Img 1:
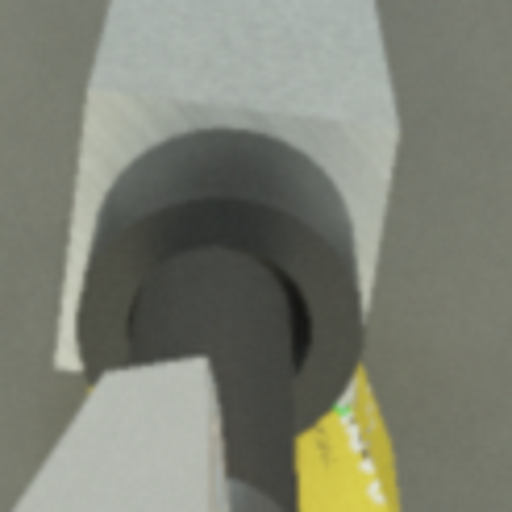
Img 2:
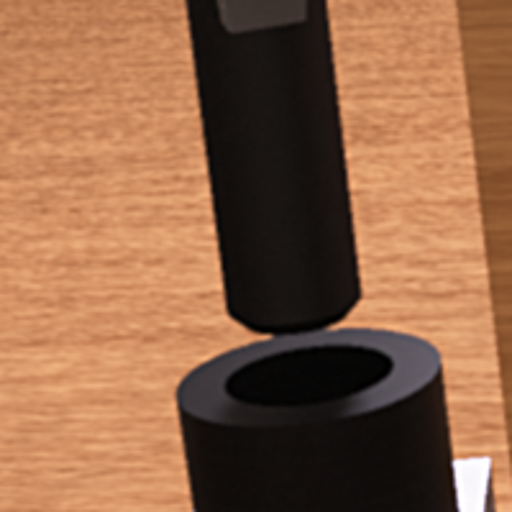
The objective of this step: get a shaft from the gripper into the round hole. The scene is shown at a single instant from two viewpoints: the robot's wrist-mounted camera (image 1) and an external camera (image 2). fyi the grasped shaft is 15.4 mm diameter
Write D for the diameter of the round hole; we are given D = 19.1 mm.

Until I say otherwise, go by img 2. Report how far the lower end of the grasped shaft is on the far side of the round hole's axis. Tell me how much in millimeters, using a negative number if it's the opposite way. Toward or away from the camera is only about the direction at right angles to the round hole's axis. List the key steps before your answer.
Img 2: tip at [296, 320], round hole at [309, 375]
Img 1: tip at [211, 311], round hole at [219, 331]
Let g be the gap along the axis, d the offset away from img 2's camera, and s the offset to the right in img 2
s ≈ -0.5 mm
In img 2 it looks 6.4 mm out along the axis: 0.94 g + 0.34 d = 6.4
In img 1 it looks -1.9 mm out along the axis: 0.47 g - 0.88 d - 0.06 s = -1.9
Solving: g = 5.0 mm, d = 4.9 mm
Final answer: 4.9

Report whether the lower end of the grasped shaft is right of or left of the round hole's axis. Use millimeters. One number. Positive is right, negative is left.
-0.5
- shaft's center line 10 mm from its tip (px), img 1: [210, 357]
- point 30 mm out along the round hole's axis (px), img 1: [212, 496]
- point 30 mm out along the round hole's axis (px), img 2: [273, 120]
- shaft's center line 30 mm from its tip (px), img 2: [264, 63]
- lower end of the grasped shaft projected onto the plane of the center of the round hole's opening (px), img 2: [302, 361]
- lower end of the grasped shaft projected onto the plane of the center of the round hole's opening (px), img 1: [213, 288]

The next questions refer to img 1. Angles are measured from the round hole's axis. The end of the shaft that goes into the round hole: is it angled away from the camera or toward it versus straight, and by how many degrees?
Away from the camera, 2°

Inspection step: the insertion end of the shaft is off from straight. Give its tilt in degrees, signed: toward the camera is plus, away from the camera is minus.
-2°

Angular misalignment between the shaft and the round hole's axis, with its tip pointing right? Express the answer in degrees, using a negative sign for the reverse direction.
0
